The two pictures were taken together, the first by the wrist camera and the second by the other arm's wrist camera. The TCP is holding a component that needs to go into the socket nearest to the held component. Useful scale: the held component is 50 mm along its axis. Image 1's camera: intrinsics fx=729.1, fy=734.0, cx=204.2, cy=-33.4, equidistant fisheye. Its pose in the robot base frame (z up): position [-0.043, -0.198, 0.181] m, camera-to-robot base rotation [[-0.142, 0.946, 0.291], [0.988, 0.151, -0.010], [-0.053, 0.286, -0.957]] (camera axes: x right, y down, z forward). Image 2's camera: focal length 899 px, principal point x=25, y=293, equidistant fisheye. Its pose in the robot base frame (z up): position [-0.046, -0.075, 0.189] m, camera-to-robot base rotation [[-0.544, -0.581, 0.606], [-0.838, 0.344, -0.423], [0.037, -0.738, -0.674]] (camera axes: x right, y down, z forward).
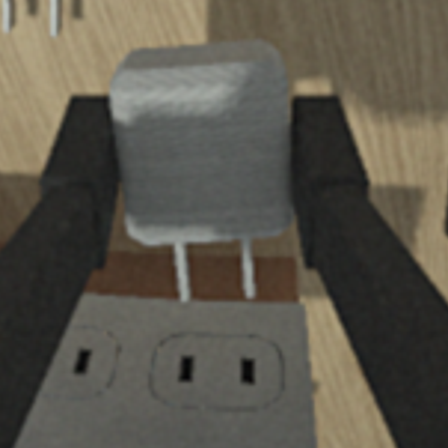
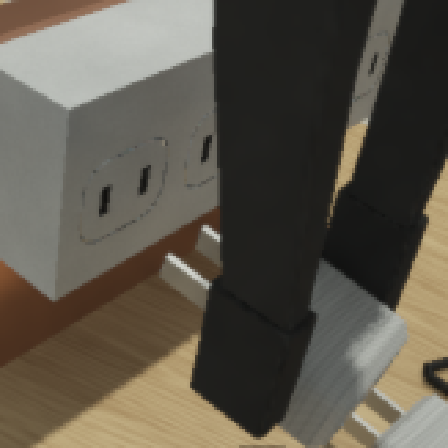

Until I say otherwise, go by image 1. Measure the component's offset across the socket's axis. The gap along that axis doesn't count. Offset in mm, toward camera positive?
-6 mm
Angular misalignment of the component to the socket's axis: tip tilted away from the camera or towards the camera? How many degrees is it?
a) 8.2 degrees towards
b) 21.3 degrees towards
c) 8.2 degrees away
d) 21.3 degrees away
a
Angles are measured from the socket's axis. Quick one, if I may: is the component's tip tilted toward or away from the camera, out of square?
Toward
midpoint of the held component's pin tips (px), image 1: x=217, y=291
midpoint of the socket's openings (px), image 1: x=217, y=370
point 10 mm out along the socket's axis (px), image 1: x=217, y=337
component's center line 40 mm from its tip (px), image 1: x=201, y=106
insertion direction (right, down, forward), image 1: [0.00, 0.96, 0.29]
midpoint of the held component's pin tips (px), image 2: x=181, y=250
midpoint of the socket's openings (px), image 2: x=125, y=190
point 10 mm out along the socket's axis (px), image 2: x=158, y=212
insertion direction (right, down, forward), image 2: [-0.66, -0.53, 0.54]
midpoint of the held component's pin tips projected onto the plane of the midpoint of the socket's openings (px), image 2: x=123, y=210
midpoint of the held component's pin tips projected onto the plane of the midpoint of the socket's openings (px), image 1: x=216, y=351
